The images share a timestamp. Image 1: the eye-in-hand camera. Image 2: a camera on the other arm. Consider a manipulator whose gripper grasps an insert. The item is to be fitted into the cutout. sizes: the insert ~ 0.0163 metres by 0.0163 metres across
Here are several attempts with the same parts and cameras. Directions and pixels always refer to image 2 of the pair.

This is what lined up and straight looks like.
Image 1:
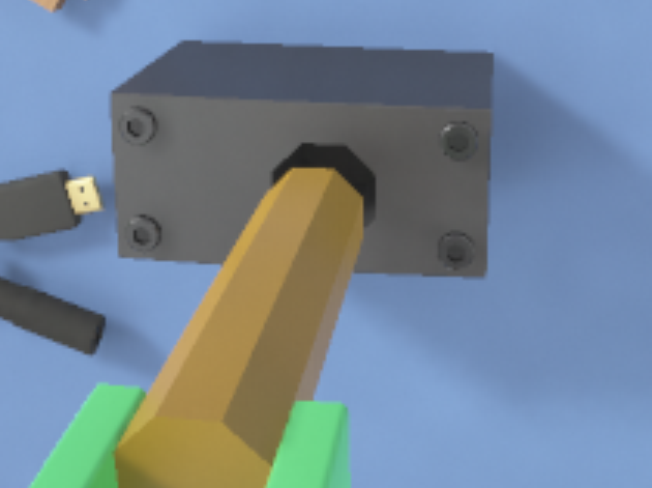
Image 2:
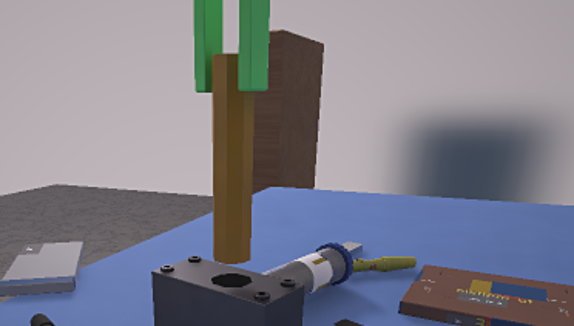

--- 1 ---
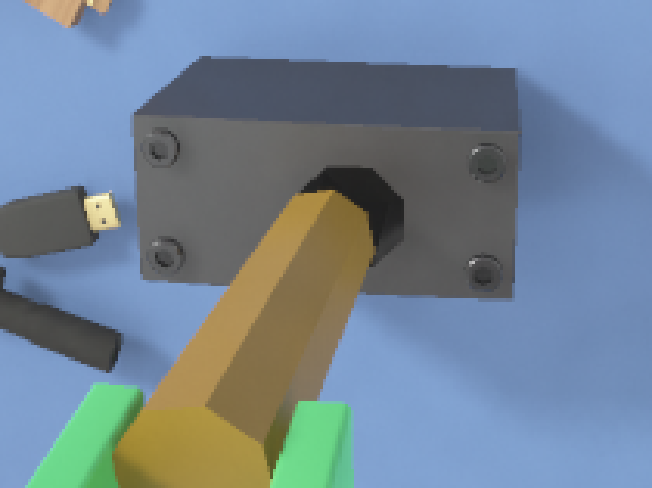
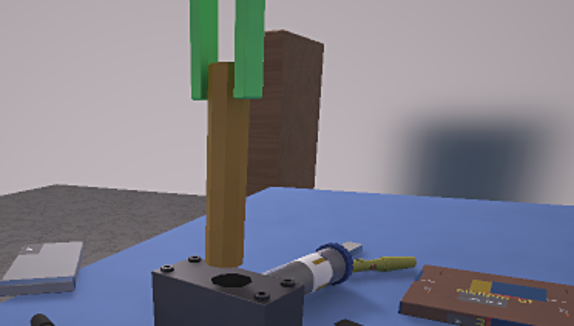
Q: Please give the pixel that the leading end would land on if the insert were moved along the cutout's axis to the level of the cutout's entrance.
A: (223, 279)
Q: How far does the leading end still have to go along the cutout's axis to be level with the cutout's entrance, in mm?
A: 7.8 mm

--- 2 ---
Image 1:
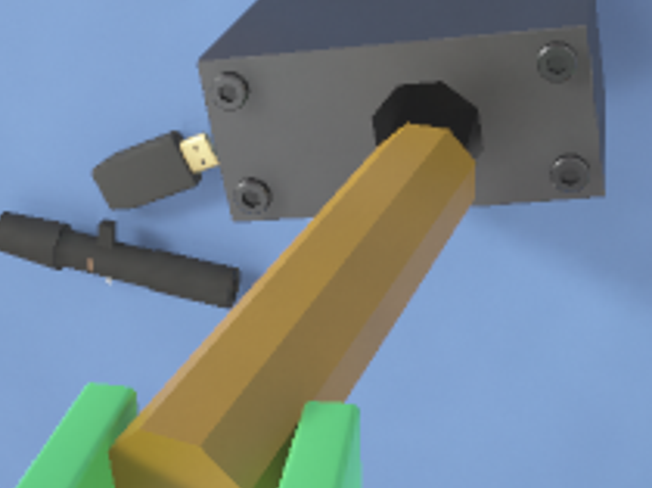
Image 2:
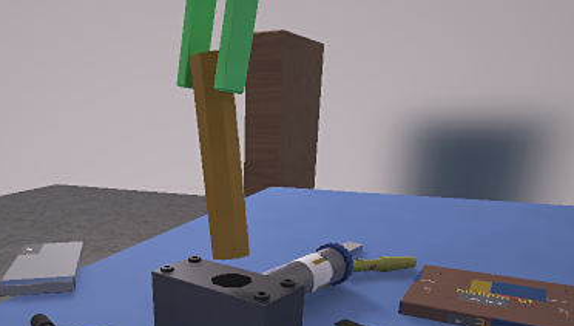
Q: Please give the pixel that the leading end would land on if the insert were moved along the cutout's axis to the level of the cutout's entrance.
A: (231, 281)
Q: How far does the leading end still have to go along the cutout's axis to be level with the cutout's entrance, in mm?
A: 12.4 mm

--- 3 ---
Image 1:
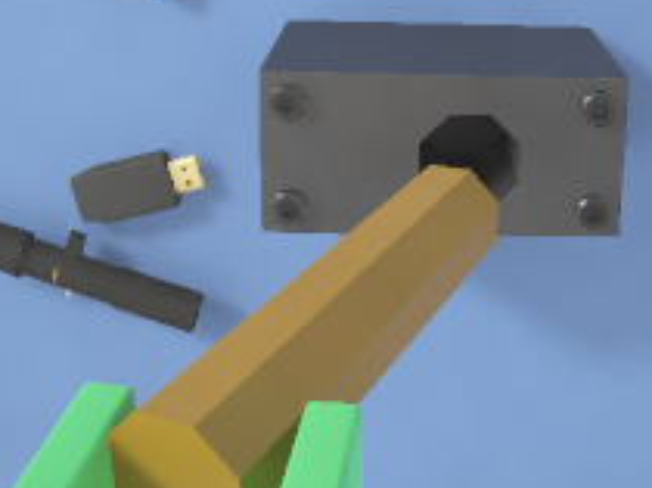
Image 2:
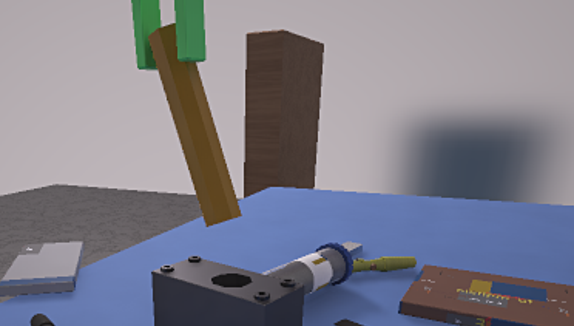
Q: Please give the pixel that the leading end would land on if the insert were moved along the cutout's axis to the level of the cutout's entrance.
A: (223, 278)
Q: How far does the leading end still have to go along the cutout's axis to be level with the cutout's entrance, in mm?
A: 26.9 mm

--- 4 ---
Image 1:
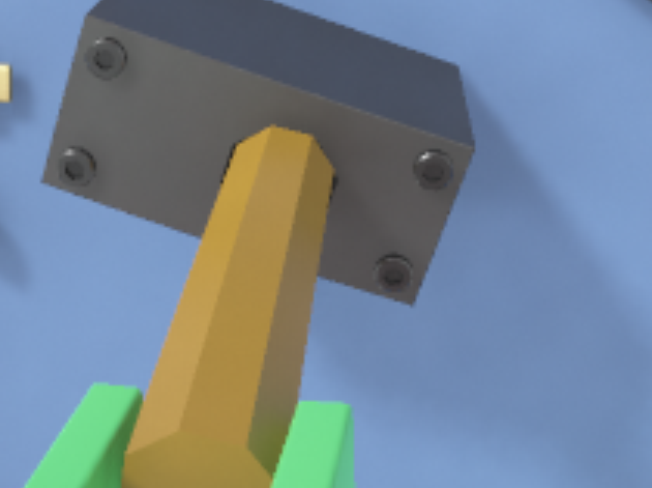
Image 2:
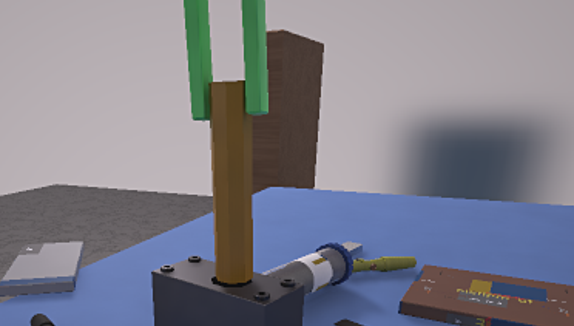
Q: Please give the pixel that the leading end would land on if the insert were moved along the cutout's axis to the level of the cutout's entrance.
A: (234, 279)
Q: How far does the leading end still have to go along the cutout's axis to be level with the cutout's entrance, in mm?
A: 1.1 mm
